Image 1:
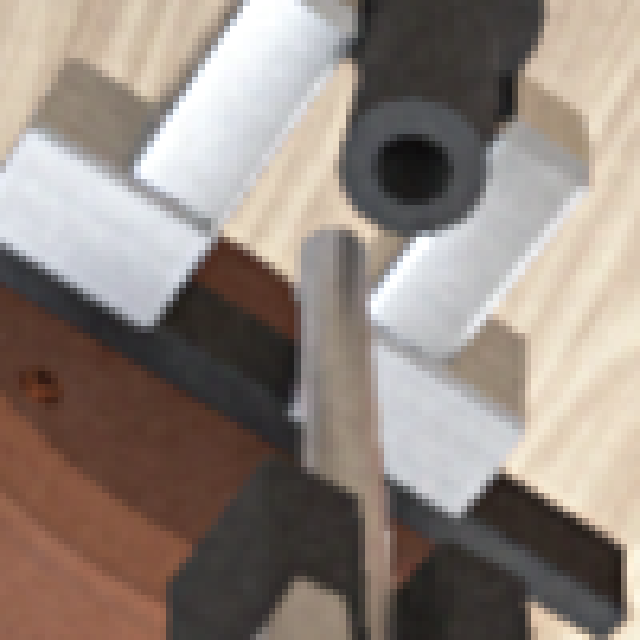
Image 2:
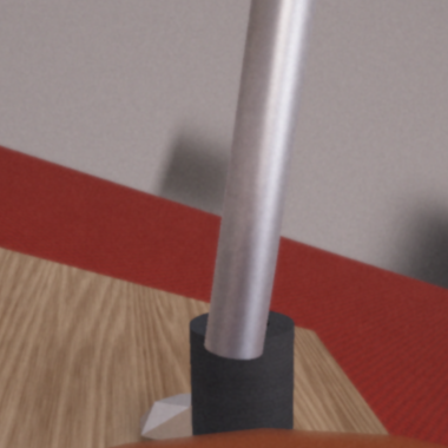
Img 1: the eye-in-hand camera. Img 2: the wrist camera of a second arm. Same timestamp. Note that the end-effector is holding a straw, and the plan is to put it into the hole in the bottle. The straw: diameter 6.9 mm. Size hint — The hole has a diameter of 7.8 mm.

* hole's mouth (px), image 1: x=412, y=169
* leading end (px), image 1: x=332, y=255
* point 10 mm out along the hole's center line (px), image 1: x=405, y=215
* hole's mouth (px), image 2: x=241, y=322
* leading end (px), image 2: x=233, y=348
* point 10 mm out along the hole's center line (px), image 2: x=241, y=252
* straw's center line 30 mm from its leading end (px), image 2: x=271, y=88
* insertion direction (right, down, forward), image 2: [0.00, 0.98, 0.21]
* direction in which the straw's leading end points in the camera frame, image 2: [-0.15, 0.97, 0.20]
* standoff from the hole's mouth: 0.7 mm
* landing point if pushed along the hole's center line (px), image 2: x=233, y=353
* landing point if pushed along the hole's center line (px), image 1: x=333, y=252
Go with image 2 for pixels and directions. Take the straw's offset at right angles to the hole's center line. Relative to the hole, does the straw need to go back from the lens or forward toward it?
Back from the lens, 12.1 mm.
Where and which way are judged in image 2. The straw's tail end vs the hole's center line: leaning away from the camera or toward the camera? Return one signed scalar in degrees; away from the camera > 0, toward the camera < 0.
0
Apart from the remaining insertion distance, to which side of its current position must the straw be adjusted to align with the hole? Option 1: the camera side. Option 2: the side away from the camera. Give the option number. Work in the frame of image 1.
1
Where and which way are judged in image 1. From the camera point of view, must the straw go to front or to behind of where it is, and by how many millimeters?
To front, 10.5 mm
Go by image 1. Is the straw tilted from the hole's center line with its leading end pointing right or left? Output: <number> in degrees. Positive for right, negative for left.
-8
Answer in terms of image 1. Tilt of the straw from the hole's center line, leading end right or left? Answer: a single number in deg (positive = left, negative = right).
+8
